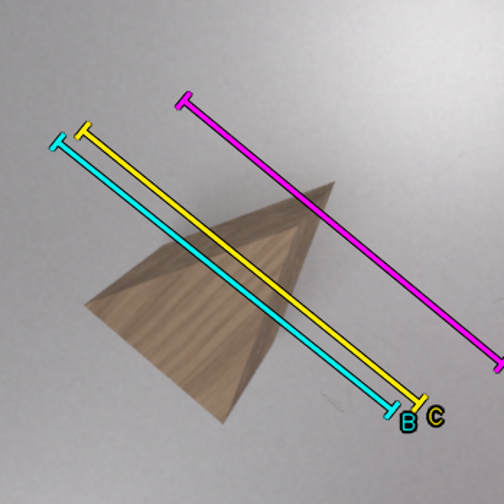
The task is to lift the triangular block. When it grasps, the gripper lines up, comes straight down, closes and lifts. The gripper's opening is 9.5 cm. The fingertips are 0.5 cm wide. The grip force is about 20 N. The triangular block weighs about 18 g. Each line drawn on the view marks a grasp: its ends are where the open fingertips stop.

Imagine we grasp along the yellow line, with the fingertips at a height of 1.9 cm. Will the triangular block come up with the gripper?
Yes.
